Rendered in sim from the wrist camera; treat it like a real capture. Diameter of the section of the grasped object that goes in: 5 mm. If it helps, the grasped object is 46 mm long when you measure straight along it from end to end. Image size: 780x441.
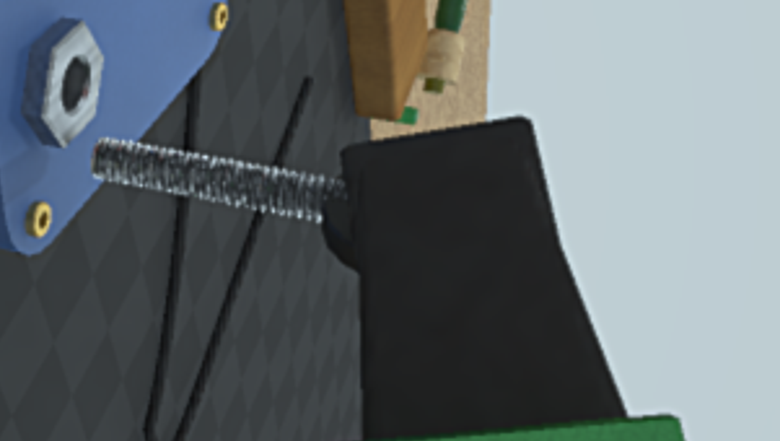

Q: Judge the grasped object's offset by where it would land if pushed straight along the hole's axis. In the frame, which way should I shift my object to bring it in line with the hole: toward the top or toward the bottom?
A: top
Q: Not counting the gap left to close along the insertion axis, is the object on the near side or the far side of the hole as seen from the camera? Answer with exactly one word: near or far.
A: far
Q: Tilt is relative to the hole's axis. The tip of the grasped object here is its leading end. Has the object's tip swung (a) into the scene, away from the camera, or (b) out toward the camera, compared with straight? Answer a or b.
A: b
